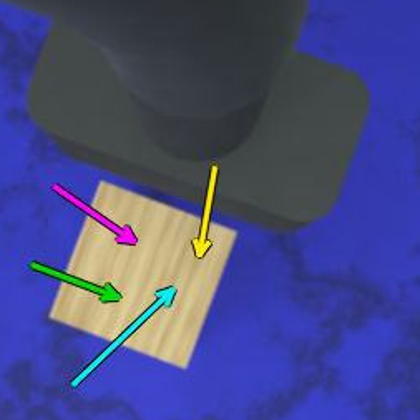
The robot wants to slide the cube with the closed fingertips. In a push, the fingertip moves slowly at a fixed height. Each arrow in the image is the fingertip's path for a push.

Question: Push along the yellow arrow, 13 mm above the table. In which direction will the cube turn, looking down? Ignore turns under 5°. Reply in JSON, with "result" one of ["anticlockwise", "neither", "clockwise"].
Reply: {"result": "clockwise"}
